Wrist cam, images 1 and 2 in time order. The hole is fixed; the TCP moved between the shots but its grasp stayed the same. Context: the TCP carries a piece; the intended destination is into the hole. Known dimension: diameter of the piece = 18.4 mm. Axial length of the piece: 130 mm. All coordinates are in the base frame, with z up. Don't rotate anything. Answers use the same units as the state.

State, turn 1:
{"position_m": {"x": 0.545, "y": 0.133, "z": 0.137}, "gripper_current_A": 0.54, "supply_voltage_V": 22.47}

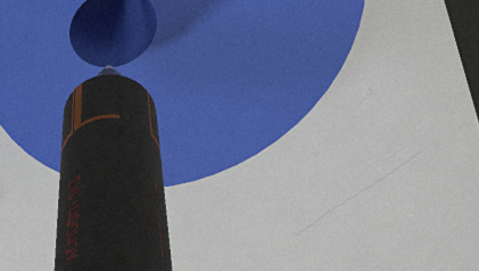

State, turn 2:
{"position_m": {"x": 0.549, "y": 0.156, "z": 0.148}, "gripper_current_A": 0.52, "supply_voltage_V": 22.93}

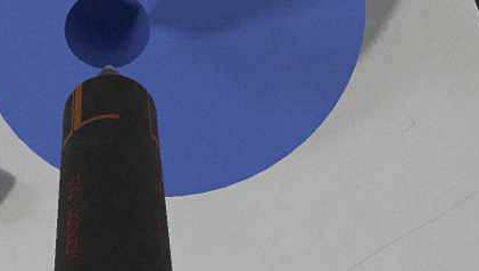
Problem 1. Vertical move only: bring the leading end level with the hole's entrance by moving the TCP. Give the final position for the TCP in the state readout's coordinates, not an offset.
{"x": 0.549, "y": 0.156, "z": 0.132}
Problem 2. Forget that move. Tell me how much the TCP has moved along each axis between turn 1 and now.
{"x": 0.004, "y": 0.023, "z": 0.011}
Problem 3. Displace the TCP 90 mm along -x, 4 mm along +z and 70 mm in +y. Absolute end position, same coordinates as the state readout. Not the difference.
{"x": 0.459, "y": 0.226, "z": 0.152}
